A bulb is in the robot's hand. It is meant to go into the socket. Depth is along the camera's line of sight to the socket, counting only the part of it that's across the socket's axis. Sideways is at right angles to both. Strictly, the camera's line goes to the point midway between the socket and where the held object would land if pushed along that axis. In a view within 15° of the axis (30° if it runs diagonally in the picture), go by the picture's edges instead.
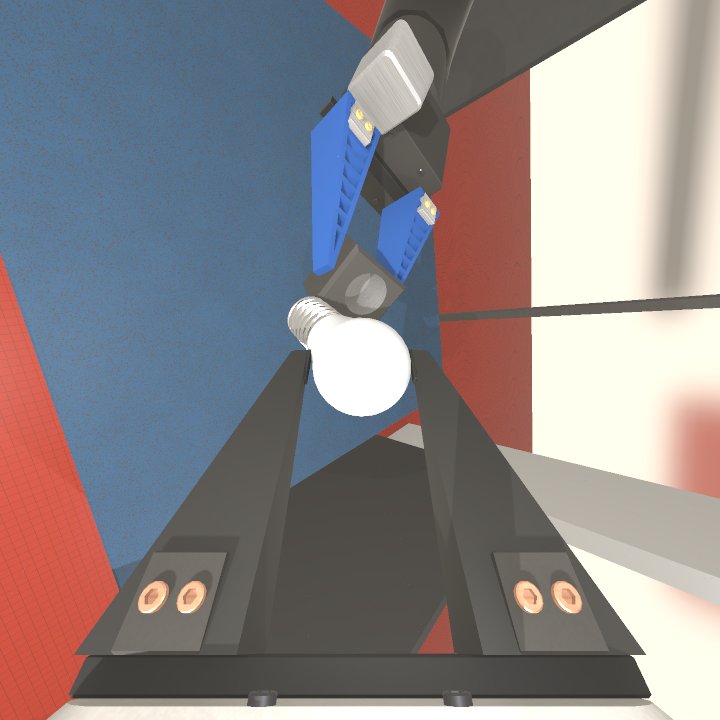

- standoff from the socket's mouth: 4 mm
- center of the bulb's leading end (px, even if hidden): (307, 316)
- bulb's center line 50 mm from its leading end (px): (357, 362)
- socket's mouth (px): (366, 294)
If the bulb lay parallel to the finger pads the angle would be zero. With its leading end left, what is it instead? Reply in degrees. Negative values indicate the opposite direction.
34.6
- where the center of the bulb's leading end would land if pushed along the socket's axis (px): (306, 313)
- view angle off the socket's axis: 34.3°
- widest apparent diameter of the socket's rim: 45 px
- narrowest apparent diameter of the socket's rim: 37 px
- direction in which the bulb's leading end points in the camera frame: [-0.57, -0.51, 0.64]
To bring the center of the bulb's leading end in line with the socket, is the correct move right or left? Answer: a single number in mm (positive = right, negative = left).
36
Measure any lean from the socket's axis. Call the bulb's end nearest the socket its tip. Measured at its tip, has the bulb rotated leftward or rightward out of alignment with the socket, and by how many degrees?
Leftward, 13.0°
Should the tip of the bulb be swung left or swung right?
It should be swung right.
